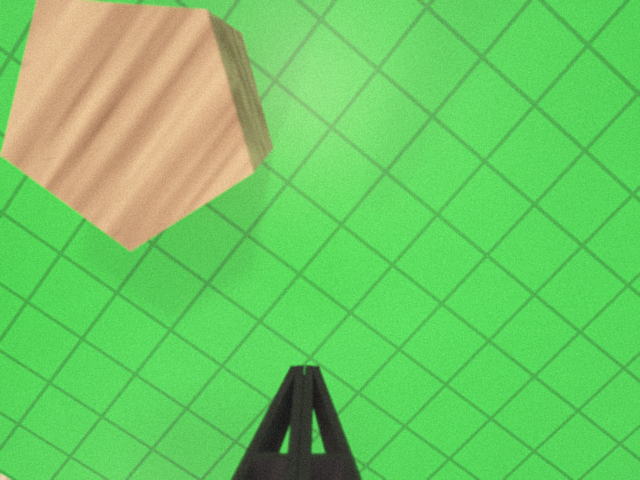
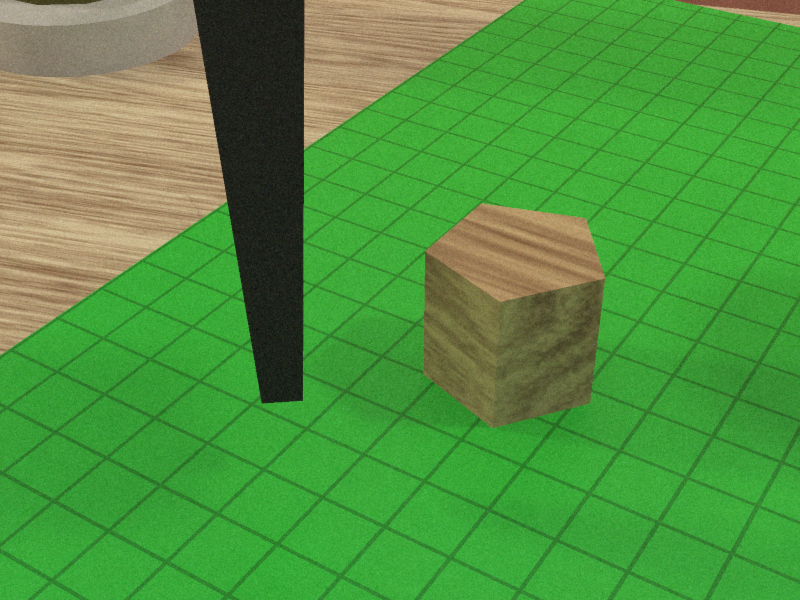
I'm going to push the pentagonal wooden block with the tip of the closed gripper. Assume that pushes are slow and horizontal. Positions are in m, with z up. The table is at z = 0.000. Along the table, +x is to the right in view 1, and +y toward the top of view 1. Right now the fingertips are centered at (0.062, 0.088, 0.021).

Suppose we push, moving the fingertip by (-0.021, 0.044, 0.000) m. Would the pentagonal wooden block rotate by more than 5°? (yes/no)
no

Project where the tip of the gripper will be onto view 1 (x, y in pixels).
(193, 175)
